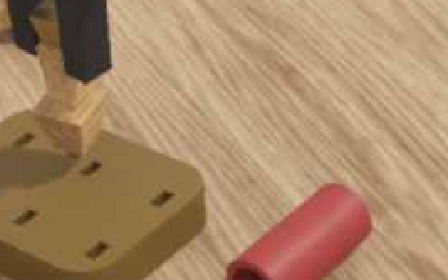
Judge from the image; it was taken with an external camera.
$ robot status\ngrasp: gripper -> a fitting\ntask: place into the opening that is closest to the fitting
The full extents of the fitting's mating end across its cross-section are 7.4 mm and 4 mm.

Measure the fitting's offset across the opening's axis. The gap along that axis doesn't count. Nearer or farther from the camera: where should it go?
nearer

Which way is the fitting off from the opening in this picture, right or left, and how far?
Left, 3.1 mm

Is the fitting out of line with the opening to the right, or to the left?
left

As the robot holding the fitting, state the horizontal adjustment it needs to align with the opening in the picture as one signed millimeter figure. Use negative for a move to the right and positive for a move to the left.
-3.1 mm

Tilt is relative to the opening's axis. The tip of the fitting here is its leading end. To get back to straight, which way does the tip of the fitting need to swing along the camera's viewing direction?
Toward the camera
